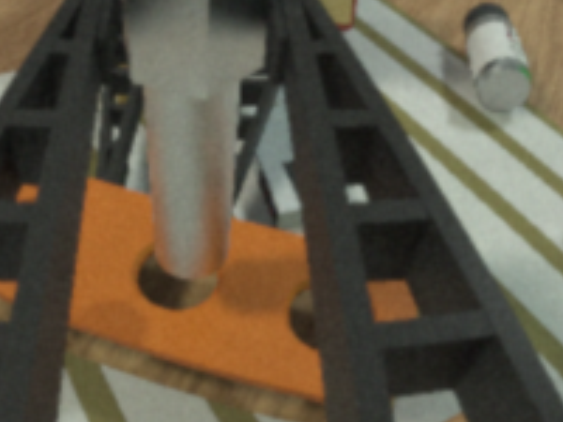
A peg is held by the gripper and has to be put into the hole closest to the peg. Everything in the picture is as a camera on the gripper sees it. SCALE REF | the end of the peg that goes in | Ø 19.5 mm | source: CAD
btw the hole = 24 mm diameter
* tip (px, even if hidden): (191, 252)
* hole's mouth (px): (176, 273)
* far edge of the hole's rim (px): (176, 240)
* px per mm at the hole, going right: 3.4
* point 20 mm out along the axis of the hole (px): (175, 233)
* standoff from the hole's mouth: 18.2 mm
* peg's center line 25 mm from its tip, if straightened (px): (191, 194)
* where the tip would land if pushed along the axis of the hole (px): (191, 287)

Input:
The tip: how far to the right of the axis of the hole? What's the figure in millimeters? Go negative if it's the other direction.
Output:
+4.2

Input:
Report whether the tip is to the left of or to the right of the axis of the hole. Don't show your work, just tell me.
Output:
right

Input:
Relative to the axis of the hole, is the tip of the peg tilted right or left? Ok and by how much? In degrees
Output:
0 deg

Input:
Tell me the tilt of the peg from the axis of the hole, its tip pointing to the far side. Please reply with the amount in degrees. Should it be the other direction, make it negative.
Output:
0

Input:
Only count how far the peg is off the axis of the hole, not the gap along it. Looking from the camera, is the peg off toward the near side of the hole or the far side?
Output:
Near side

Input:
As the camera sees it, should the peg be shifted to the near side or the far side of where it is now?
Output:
the far side
